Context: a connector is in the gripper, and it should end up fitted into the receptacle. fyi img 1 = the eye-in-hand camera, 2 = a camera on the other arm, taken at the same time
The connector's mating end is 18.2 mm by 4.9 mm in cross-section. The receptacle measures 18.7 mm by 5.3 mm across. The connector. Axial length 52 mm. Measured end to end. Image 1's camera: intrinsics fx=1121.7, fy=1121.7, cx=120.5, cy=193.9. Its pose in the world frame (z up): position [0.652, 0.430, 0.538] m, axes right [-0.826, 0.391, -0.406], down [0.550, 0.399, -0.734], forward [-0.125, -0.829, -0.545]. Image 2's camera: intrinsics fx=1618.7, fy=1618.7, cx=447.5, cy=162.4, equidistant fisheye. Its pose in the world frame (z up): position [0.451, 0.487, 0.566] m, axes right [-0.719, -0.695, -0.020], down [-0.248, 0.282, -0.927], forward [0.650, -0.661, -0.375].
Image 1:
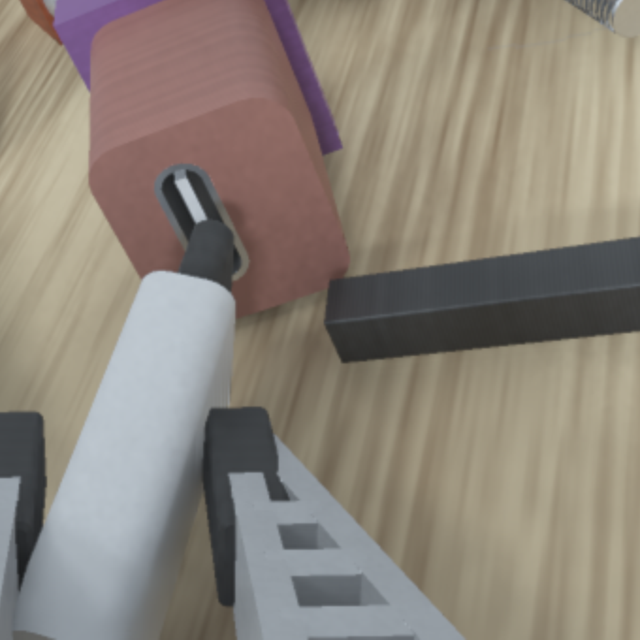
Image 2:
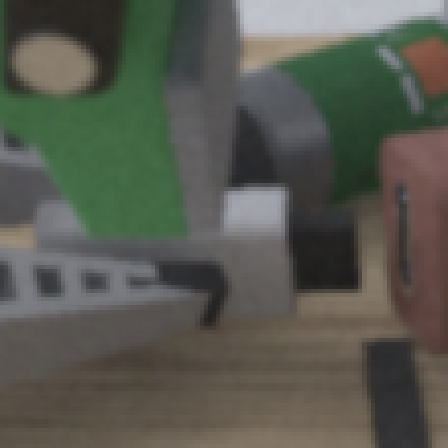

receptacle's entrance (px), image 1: [202, 225]
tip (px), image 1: [213, 270]
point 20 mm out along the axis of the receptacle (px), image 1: [215, 335]
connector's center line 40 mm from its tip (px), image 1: [110, 568]
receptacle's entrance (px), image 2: [404, 238]
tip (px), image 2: [358, 251]
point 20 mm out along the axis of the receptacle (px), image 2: [289, 258]
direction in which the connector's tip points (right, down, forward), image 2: [1.00, -0.03, 0.00]
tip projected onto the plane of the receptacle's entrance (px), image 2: [405, 243]
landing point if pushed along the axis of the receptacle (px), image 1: [208, 228]

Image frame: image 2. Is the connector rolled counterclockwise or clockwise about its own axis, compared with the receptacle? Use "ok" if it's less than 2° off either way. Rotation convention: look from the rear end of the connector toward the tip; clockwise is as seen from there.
clockwise

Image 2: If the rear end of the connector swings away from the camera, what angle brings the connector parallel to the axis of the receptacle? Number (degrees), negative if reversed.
-19.1

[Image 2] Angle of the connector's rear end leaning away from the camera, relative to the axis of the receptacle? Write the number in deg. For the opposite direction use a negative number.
19.1

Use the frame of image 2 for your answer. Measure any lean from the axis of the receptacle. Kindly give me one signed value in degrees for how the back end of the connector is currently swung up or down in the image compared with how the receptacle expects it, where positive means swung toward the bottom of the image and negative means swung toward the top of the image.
-8.3°

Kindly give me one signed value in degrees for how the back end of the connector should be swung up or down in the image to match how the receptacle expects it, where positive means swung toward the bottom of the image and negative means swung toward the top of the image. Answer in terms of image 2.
+8.3°

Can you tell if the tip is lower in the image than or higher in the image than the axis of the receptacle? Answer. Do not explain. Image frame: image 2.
lower

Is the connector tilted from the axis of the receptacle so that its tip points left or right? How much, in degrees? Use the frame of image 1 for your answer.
right, 19.7°

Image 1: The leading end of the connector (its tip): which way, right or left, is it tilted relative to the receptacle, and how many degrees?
Right, 19.7°
